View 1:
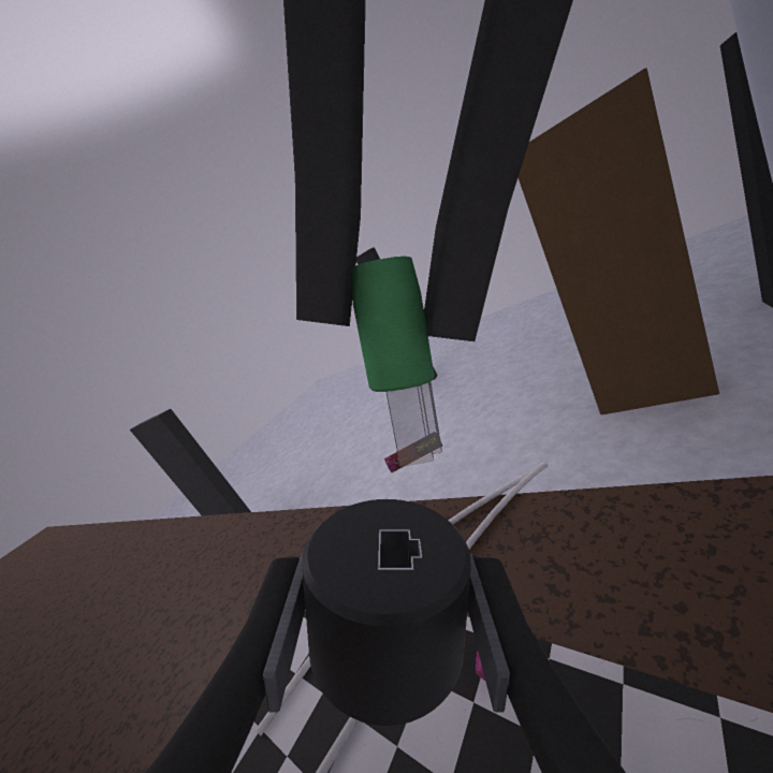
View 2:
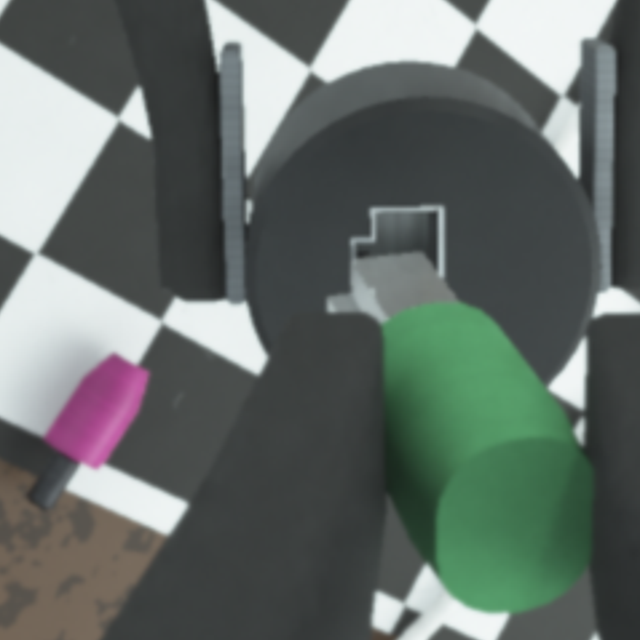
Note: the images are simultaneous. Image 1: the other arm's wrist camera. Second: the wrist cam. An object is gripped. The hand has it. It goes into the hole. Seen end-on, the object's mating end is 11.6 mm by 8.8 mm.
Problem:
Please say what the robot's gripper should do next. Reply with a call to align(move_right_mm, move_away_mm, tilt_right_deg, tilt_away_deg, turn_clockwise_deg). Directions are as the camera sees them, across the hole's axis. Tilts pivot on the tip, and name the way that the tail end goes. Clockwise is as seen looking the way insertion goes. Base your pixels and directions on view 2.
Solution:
align(3.0, 3.7, -9, -7, 2)
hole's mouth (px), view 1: (395, 548)
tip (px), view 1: (414, 453)
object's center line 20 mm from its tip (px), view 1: (397, 358)
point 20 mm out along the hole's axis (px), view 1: (395, 471)
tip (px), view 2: (387, 313)
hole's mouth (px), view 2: (407, 263)
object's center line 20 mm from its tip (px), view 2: (447, 411)
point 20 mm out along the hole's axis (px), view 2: (422, 322)
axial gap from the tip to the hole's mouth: 26 mm
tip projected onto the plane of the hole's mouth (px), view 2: (373, 237)
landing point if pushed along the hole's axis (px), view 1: (411, 558)
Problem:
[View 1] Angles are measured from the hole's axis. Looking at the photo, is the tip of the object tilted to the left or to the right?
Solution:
To the right.
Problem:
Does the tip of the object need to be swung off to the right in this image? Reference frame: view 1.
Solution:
No.
